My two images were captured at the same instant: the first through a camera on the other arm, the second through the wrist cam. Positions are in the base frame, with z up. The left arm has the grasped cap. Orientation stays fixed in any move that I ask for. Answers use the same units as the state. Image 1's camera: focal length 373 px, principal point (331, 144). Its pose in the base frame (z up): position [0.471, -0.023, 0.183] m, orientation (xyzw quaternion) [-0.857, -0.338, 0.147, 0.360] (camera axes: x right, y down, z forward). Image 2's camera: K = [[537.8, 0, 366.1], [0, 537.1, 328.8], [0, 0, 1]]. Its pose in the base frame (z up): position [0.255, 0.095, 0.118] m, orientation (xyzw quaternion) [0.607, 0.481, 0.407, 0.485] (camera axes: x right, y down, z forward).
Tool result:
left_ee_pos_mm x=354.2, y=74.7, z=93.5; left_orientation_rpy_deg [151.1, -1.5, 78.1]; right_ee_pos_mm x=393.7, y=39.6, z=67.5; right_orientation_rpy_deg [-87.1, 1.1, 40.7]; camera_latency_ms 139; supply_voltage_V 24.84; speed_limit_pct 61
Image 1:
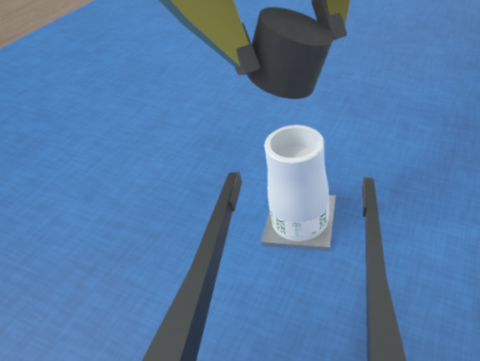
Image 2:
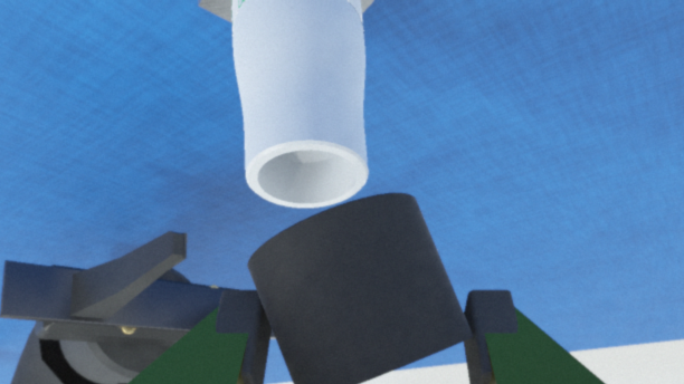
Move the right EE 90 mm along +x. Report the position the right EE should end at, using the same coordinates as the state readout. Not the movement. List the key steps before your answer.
Now at x=393.7, y=39.6, z=67.5
Move by x=90.0, y=0.0, z=0.0
x: 393.7 + 90.0 = 483.7
y: 39.6 + 0.0 = 39.6
z: 67.5 + 0.0 = 67.5
Answer: x=483.7, y=39.6, z=67.5
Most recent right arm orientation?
[-87.1, 1.1, 40.7]
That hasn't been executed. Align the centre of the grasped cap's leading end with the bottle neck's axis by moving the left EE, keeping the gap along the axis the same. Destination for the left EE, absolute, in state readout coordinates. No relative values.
x=372.0, y=65.4, z=95.2
